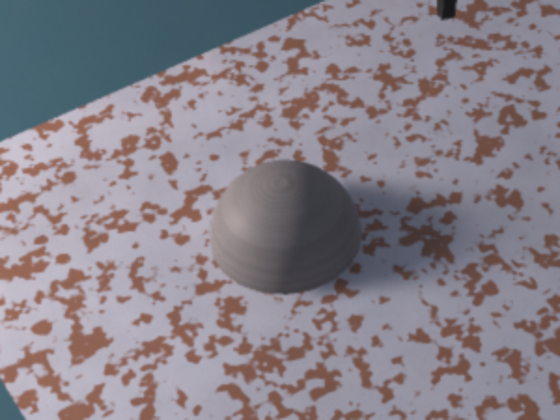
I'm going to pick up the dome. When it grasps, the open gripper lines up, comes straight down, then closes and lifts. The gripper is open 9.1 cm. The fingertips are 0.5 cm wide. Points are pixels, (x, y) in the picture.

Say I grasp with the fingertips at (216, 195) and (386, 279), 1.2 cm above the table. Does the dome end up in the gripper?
Yes.
